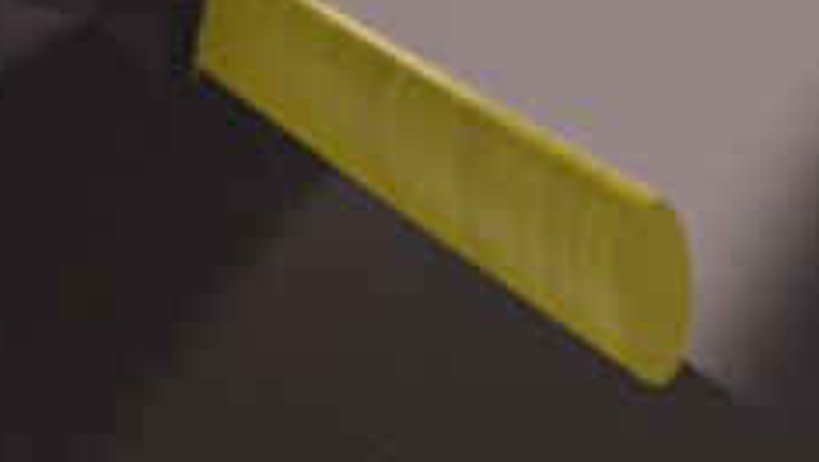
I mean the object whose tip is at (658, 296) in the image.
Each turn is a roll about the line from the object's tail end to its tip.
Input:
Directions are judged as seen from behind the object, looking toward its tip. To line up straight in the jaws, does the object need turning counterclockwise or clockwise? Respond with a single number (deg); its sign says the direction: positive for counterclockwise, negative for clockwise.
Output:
+25
